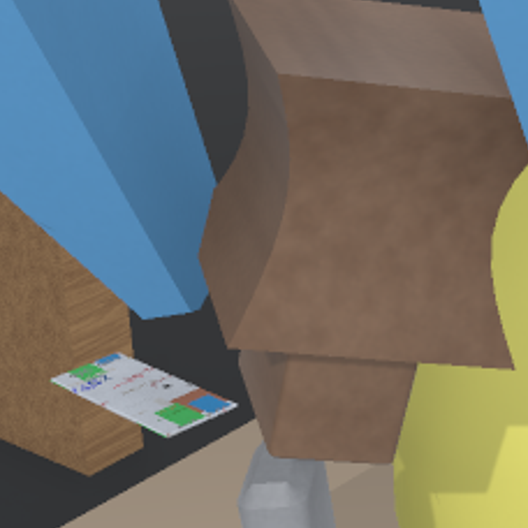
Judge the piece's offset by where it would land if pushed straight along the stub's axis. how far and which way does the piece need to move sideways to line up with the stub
4.1 mm left
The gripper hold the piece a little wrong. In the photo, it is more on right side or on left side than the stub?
Right side
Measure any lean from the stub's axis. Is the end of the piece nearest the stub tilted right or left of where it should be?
left
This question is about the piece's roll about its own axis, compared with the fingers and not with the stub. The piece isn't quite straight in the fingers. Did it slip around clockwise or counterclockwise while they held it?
It slipped around counterclockwise, 31 degrees.
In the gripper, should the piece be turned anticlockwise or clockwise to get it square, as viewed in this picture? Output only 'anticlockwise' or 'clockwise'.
clockwise
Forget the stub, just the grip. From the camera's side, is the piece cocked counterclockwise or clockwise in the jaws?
counterclockwise
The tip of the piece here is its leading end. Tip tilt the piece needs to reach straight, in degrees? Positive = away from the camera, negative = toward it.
-4°
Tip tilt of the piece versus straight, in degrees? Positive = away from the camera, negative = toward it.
+4°
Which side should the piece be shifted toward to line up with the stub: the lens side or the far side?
the lens side
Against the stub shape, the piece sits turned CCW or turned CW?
CCW
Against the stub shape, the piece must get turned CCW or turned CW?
CW
